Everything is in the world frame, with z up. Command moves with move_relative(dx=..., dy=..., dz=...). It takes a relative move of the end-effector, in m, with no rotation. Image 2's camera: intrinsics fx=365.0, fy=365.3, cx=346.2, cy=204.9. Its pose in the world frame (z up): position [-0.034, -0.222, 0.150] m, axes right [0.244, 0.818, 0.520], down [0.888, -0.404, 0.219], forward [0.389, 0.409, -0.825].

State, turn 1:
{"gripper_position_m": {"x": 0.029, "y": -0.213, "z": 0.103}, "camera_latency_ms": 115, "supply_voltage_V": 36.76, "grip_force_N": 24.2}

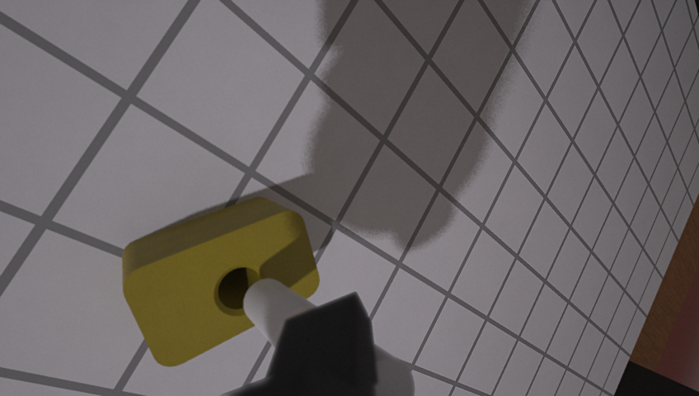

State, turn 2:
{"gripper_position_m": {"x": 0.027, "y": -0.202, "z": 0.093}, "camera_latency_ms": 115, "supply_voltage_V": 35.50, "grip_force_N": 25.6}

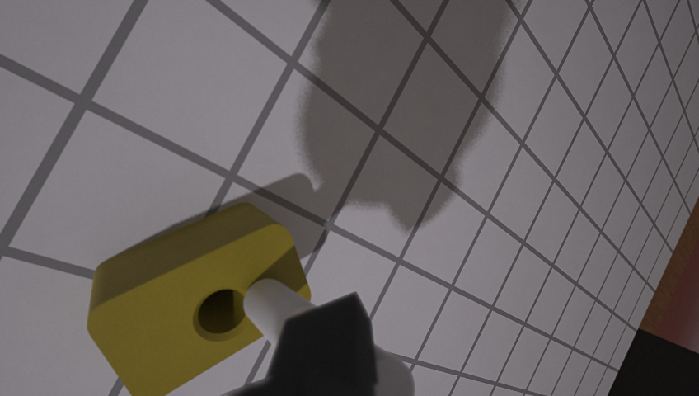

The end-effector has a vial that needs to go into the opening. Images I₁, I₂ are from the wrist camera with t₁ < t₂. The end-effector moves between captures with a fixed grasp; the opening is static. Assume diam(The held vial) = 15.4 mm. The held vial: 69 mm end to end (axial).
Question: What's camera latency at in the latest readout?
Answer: 115 ms

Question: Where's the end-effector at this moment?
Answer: {"x": 0.027, "y": -0.202, "z": 0.093}

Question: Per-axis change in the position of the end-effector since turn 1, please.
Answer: {"x": -0.002, "y": 0.011, "z": -0.010}

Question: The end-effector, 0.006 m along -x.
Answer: move_relative(dx=-0.006, dy=0.000, dz=0.000)
